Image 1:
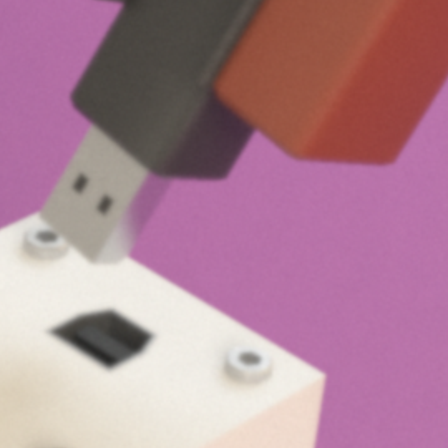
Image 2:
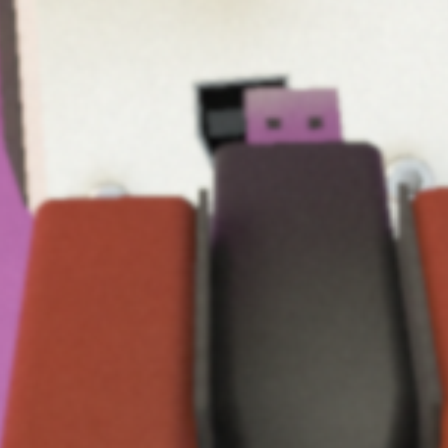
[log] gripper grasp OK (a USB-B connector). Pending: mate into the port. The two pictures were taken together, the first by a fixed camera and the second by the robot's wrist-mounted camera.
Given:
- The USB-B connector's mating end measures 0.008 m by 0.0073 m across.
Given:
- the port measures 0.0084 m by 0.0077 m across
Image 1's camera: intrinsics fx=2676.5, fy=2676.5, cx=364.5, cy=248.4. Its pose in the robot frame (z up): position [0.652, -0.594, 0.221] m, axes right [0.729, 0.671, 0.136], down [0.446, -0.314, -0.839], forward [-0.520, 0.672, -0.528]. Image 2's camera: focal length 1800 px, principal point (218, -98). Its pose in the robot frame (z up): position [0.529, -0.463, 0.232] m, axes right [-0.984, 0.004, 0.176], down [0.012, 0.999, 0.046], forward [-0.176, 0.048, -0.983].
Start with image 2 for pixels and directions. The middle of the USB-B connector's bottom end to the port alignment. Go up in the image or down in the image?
Down
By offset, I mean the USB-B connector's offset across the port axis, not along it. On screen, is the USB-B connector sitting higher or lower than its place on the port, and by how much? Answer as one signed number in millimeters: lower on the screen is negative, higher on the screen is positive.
+2 mm
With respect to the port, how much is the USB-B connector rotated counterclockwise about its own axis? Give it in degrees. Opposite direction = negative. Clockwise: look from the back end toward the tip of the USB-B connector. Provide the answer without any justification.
1
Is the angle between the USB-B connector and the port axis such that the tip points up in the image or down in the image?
Up
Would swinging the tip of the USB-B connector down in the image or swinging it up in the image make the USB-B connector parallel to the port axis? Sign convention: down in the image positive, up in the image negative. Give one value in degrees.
24
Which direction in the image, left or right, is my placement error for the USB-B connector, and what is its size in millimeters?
Right, 2 mm
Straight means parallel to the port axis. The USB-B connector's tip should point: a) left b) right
a
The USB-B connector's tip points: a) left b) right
b
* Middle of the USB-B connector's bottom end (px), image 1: (85, 242)
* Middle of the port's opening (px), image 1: (105, 336)
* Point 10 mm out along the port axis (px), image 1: (114, 252)
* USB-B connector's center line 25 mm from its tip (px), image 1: (213, 29)
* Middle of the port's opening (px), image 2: (243, 122)
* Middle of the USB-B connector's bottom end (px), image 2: (292, 121)
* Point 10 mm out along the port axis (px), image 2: (265, 141)
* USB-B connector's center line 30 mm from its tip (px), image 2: (308, 353)
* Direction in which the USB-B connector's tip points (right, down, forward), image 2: [0.00, -0.45, 0.89]
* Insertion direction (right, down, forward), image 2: [-0.18, -0.05, 0.98]
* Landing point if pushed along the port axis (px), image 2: (267, 102)
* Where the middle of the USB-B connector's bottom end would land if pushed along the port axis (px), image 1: (77, 332)
